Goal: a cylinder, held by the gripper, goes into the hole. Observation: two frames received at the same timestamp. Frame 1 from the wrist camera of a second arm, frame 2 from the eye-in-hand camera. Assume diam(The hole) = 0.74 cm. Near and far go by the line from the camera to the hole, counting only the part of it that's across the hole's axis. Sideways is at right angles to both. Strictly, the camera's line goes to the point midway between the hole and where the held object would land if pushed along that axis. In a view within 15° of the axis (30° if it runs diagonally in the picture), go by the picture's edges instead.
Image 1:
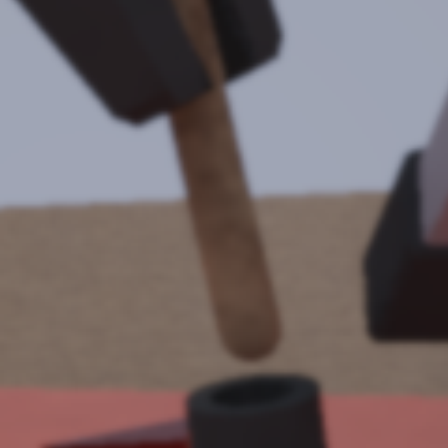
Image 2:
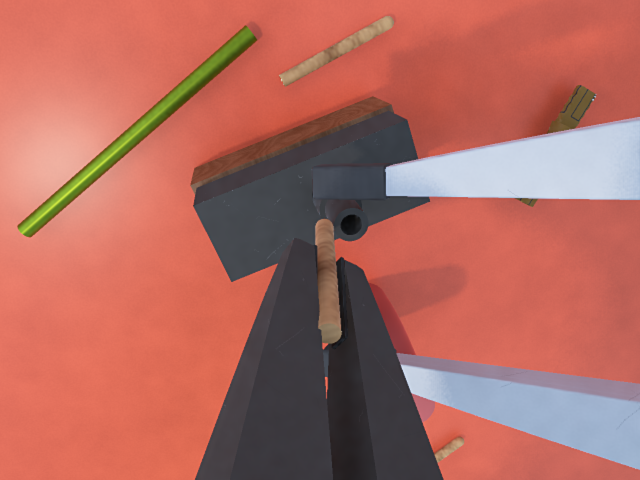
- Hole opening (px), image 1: [251, 393]
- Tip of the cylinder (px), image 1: [257, 360]
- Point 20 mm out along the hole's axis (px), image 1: [222, 167]
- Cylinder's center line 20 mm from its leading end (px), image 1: [207, 147]
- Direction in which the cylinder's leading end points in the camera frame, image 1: [0.23, 0.97, 0.06]
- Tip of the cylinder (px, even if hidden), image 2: [324, 223]
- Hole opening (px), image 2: [351, 224]
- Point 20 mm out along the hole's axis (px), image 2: [366, 248]
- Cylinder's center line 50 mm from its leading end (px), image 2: [327, 314]
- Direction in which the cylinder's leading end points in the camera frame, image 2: [-0.01, -0.47, 0.88]
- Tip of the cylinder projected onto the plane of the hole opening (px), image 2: [324, 223]
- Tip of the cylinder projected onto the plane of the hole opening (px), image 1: [257, 363]
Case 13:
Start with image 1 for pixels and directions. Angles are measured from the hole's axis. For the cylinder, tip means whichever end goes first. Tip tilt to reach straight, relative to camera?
9° away from the camera.
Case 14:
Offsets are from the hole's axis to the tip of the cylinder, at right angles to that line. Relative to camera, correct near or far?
Near
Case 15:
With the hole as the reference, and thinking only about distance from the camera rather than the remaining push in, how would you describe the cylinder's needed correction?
Closer to the camera
